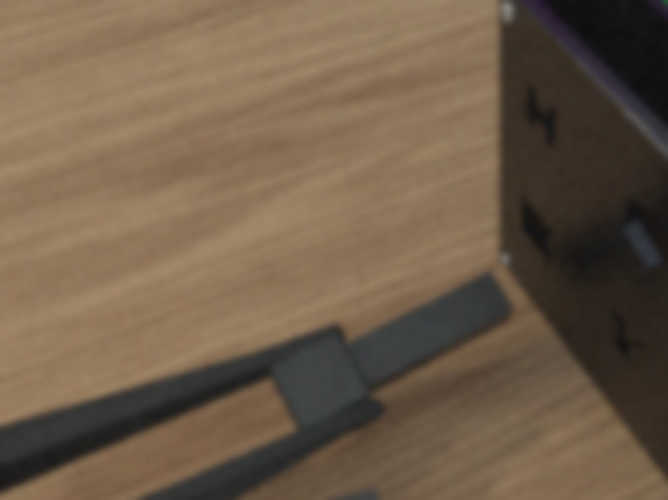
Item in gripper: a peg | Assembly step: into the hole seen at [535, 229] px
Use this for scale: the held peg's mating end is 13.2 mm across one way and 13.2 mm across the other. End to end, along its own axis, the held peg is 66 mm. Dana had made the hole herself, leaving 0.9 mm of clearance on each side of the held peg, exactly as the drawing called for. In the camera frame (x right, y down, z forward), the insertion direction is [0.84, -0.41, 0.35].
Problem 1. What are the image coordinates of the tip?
(500, 296)
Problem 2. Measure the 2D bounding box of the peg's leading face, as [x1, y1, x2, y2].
[485, 269, 514, 322]
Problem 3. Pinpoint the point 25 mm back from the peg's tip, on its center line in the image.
(422, 336)
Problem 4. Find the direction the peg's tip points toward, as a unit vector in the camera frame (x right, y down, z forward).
[0.84, -0.44, 0.33]
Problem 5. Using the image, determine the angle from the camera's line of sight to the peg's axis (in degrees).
74
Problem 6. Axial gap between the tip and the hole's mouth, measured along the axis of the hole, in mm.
11.4 mm
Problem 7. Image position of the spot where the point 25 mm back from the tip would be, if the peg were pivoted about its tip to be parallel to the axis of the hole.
(422, 334)
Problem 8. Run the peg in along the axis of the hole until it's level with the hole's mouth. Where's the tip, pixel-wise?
(533, 279)
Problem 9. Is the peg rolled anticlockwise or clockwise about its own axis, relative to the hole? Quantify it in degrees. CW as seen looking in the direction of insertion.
Hard to tell from this view: somewhere between 34 degrees clockwise and 1 degree anticlockwise. I'd look again from closer, or from another side.
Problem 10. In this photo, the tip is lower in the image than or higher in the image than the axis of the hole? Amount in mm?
12.6 mm lower
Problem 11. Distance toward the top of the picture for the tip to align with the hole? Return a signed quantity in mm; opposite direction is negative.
12.6
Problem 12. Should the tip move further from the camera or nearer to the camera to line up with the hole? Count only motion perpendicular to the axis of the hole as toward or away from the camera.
nearer
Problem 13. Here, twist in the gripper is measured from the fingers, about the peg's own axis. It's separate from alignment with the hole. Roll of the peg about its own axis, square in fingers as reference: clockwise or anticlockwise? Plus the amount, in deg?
Hard to tell from this view: somewhere between 18 degrees clockwise and 18 degrees anticlockwise. A closer look or another angle would help.
